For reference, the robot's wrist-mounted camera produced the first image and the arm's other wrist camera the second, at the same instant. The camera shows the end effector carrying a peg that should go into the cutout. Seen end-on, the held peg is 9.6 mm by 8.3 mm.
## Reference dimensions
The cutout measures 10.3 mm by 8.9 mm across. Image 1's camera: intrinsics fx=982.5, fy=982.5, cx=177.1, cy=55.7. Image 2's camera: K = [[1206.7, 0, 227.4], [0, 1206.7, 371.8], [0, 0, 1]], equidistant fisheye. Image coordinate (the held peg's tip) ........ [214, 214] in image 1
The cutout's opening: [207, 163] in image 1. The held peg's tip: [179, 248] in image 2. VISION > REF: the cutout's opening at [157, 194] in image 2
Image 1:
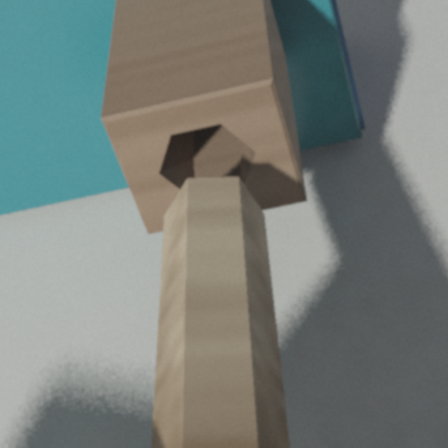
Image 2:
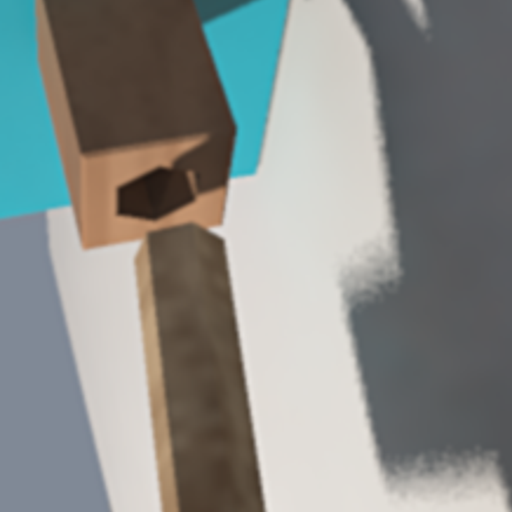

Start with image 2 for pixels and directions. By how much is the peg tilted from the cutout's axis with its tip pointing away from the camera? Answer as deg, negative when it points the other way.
3

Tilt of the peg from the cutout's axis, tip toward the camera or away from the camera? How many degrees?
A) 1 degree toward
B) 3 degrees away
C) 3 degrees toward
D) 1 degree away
B
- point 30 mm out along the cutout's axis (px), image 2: [230, 450]
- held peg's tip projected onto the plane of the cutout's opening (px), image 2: [162, 191]
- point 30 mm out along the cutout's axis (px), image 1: [213, 410]
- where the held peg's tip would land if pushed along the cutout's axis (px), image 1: [212, 166]
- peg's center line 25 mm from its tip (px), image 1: [219, 408]
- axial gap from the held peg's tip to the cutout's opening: 7 mm

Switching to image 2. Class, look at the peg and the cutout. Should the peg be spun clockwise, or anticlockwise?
anticlockwise
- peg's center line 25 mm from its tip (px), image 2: [208, 472]

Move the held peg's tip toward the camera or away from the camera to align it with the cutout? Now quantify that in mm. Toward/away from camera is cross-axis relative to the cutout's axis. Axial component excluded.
0 mm

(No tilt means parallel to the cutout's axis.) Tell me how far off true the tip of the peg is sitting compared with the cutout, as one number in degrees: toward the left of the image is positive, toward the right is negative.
-7°

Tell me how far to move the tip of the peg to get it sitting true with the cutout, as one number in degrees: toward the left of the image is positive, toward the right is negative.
7°

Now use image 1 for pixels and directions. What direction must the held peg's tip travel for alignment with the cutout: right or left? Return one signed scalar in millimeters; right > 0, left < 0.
-1
